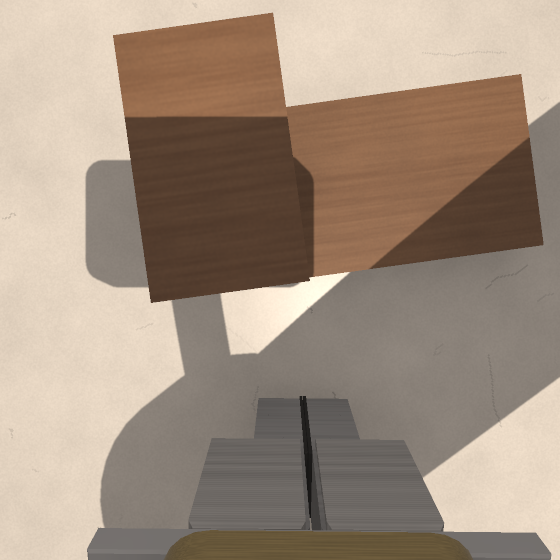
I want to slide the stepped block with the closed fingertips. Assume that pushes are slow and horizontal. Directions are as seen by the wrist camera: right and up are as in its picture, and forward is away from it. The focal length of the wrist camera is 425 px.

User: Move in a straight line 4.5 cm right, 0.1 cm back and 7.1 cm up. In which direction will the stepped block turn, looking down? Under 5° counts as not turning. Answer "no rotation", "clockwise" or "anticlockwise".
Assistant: anticlockwise

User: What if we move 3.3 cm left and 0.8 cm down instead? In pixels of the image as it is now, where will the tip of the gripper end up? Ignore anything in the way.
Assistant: (202, 446)

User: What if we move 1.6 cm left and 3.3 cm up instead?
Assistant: (254, 324)

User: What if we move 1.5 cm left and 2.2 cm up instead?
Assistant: (257, 357)
